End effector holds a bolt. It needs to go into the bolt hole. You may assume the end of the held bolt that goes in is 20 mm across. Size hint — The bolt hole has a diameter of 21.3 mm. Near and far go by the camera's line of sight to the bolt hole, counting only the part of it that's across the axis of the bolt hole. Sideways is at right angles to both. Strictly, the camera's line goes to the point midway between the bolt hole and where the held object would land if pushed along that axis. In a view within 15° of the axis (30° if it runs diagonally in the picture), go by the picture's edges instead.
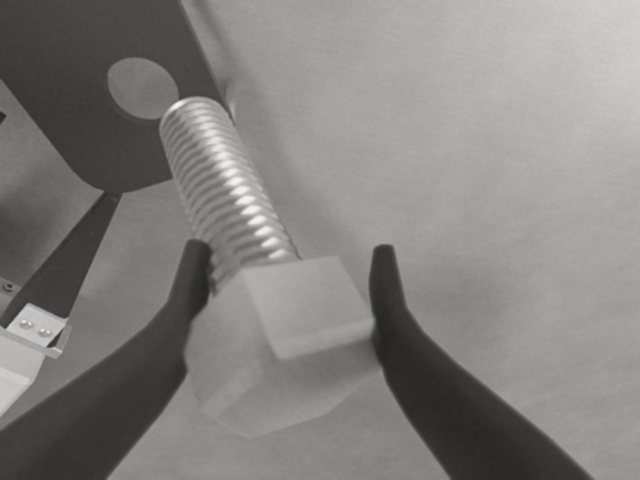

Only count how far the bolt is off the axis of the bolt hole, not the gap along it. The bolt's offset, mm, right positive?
16.3 mm
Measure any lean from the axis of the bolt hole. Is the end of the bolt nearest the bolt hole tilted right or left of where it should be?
left
